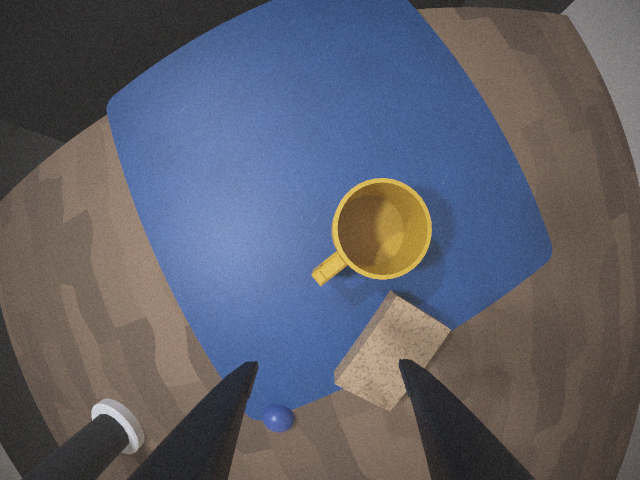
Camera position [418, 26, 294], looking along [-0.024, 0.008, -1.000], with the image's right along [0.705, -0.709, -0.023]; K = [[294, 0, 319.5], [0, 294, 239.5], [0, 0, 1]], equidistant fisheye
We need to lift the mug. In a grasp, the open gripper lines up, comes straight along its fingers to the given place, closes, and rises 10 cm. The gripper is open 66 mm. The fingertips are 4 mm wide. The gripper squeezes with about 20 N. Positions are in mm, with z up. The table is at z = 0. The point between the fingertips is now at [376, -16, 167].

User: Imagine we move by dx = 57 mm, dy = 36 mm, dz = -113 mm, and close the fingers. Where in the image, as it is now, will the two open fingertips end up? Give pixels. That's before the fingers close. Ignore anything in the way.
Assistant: [304, 229] and [385, 228]

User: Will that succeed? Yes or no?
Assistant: Yes

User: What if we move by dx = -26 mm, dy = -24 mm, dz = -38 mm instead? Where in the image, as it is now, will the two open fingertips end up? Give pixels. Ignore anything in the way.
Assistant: [273, 389] and [379, 388]

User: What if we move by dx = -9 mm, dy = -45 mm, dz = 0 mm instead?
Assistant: [313, 430] and [438, 420]

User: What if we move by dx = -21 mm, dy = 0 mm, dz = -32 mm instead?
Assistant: [247, 362] and [359, 363]

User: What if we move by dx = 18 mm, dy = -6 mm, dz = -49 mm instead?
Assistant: [302, 321] and [407, 317]
